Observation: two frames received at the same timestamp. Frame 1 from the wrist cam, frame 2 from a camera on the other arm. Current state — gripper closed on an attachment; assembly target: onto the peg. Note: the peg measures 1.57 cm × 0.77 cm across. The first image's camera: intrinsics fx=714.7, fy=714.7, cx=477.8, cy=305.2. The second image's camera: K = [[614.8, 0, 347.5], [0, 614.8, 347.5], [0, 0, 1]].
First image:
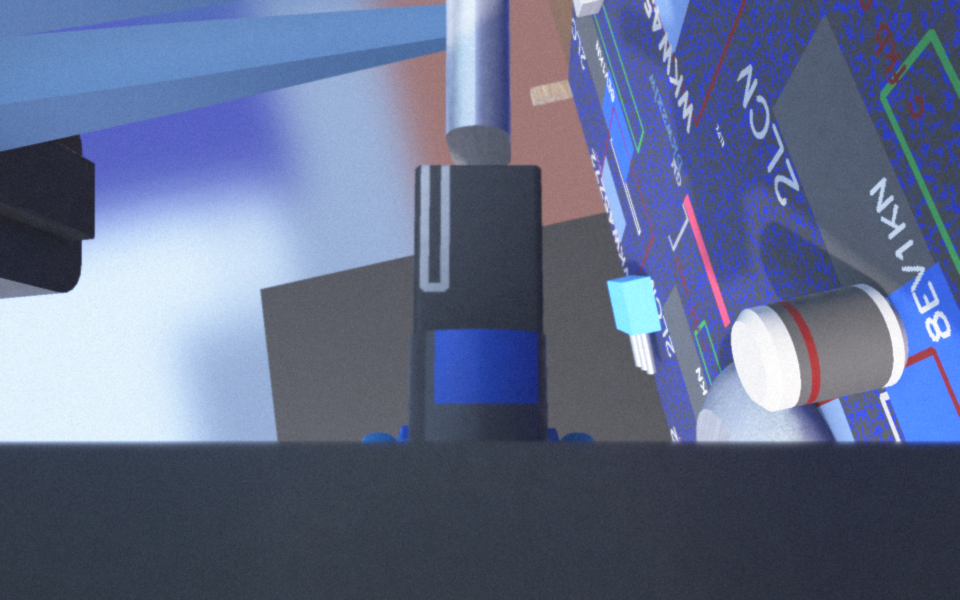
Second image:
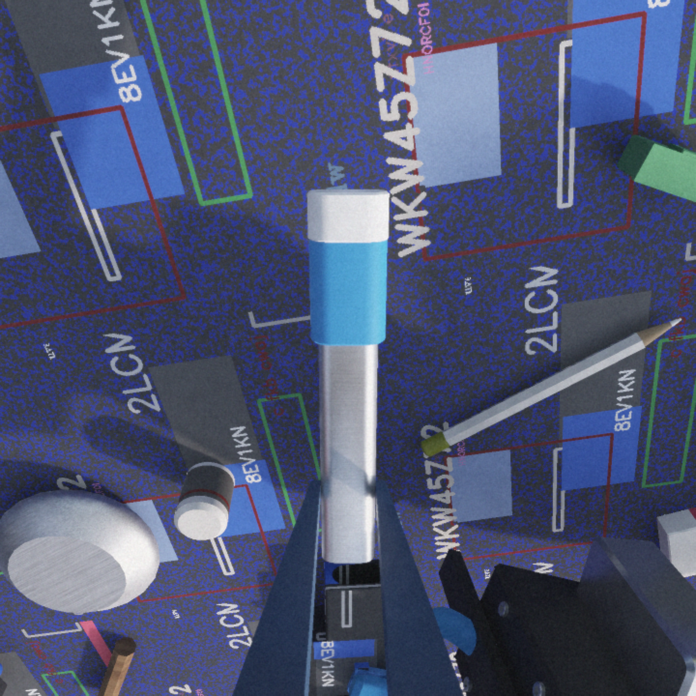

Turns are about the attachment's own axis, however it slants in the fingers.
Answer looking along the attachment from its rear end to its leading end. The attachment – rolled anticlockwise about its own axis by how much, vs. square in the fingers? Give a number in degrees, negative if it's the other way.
0

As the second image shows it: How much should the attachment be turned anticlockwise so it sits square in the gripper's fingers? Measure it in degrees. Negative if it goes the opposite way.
0

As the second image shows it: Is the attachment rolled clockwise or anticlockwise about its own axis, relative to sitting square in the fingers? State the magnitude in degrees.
0°
